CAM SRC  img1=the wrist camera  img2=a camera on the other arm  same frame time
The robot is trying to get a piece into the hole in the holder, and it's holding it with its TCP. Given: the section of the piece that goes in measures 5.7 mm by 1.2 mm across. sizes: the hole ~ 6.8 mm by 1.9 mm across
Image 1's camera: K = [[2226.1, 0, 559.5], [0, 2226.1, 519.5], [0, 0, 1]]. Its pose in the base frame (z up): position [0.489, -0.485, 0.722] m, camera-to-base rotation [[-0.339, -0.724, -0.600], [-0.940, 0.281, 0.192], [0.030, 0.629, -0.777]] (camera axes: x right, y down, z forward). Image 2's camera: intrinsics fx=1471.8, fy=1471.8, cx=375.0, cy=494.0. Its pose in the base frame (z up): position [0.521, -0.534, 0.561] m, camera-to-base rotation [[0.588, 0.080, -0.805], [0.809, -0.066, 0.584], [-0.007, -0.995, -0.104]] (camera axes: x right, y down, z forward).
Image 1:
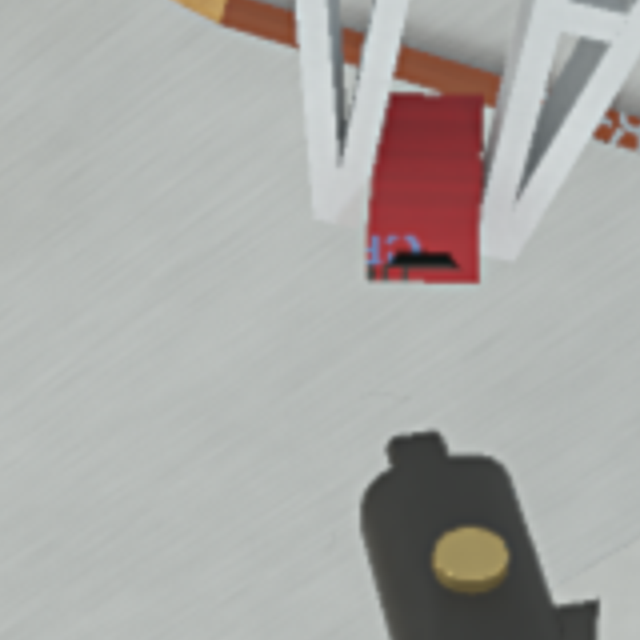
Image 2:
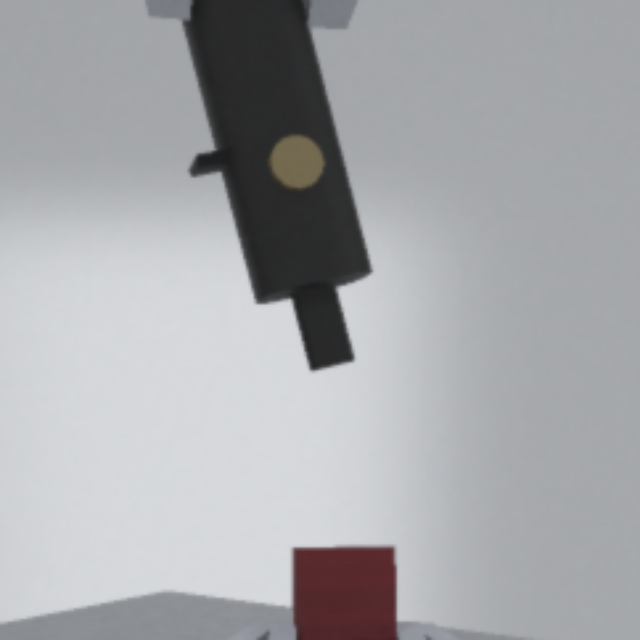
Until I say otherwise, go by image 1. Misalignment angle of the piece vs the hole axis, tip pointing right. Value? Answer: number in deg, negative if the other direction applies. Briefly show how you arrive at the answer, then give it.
Tip at (414, 437)
20 mm back along its center line: (462, 593)
If it were straight, that would be at (405, 598)
The difference has a component of 56.5 px right
At about 11.67 px/mm, that's 56.5 / 11.67 = 4.8 mm
Its back end leans asin(4.8 / 20) = 14° that way, so its tip points left
Answer: -14
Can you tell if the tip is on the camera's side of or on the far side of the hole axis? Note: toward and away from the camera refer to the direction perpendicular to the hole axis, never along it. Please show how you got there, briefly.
Image 1: tip at (414, 437), hole at (423, 260)
Image 2: tip at (334, 366), hole at (343, 547)
Let g be the gap along the axis, d the offset away from image 1's camera, and s the offset to the right in image 1
s ≈ 0.1 mm
In image 1 it looks 16.2 mm out along the axis: 0.63 g + 0.77 d = 16.2
In image 2 it looks 21.4 mm out along the axis: 1.0 g + 0.02 d = 21.4
Solving: g = 21.3 mm, d = 3.6 mm
Answer: far side
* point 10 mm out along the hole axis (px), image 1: (419, 327)
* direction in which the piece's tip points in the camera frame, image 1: [-0.25, -0.70, 0.67]
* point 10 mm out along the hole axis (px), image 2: (341, 460)
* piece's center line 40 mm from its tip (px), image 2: (247, 33)
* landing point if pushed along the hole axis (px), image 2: (337, 546)
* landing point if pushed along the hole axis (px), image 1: (422, 287)
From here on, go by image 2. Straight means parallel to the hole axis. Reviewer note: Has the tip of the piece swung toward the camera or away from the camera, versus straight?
The tip has swung 4° away from the camera.
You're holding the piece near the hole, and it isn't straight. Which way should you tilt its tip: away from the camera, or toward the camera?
toward
